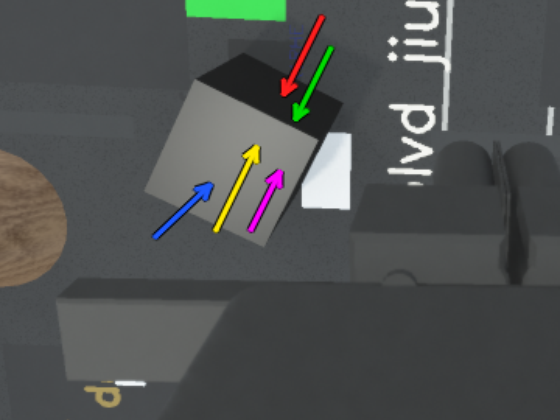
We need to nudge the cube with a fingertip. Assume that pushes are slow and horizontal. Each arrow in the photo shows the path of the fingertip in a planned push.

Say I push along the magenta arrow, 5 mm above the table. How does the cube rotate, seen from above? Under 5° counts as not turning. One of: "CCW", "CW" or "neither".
CCW
